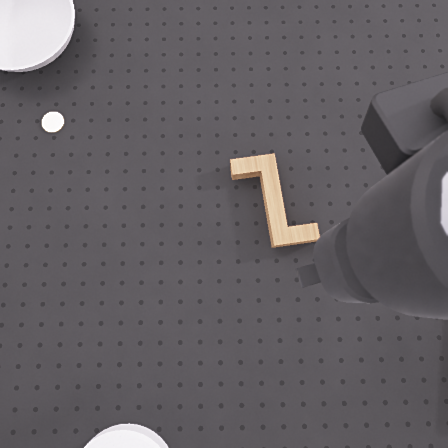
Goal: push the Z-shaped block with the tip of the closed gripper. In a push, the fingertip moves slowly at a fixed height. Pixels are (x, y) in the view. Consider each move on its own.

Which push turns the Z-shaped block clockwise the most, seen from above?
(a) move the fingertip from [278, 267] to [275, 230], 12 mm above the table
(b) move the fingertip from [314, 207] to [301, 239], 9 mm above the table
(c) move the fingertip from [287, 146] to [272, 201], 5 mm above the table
(b)
